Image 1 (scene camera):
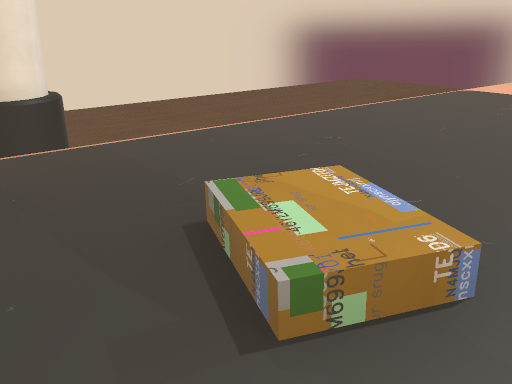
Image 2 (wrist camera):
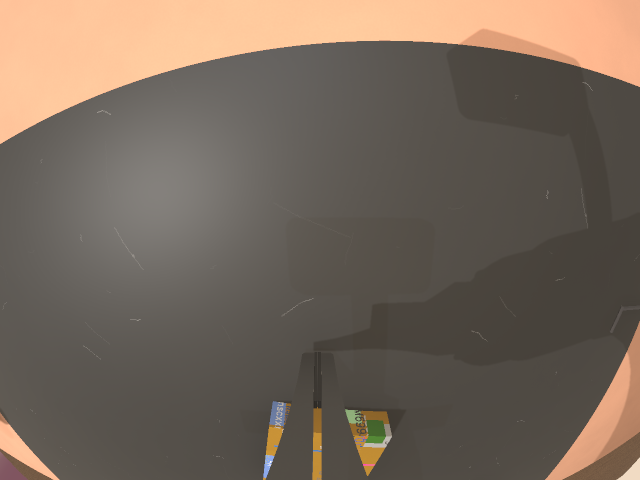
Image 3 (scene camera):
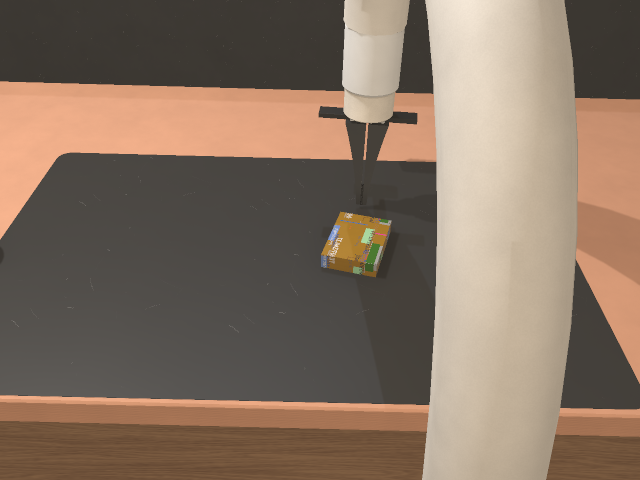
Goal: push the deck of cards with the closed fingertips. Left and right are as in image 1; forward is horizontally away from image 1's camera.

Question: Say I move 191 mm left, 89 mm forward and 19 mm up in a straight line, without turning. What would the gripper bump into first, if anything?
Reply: The deck of cards
